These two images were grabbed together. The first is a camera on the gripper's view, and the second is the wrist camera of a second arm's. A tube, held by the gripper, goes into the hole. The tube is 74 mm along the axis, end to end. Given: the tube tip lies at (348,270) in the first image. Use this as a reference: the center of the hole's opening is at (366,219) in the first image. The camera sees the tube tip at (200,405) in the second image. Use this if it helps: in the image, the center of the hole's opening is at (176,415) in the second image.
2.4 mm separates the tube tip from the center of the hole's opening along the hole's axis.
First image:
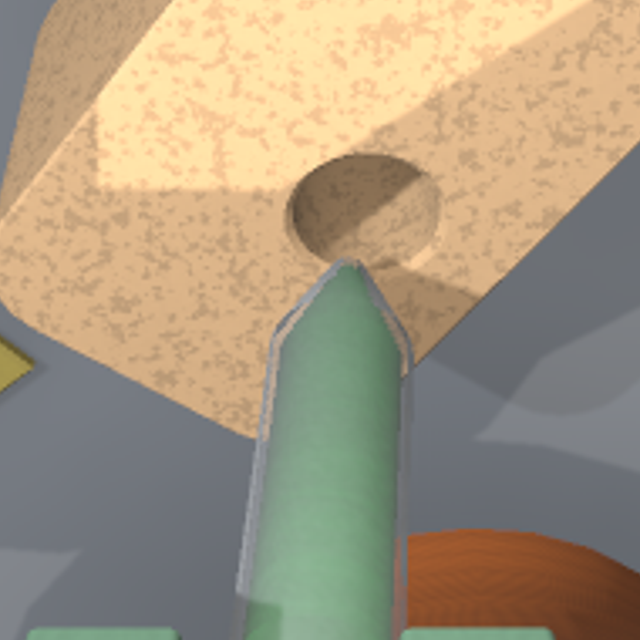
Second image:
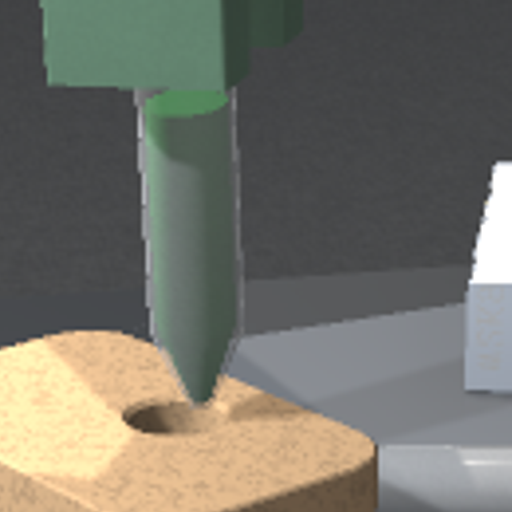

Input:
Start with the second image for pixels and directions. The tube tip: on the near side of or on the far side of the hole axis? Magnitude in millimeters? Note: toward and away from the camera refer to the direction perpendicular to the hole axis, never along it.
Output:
near side, 3 mm
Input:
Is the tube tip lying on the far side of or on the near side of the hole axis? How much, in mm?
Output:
near side, 3 mm
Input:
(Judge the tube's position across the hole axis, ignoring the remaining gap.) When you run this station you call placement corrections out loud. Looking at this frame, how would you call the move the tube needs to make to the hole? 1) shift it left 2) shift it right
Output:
1
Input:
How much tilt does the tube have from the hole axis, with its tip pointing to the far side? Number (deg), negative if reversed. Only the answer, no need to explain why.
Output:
4.4
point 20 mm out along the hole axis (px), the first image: (376,380)
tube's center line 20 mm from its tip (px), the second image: (193,263)
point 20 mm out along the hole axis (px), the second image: (174,270)
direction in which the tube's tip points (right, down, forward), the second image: [0.13, 0.87, 0.48]
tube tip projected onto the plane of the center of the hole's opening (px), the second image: (200,422)
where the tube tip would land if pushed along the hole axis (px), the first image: (347,252)
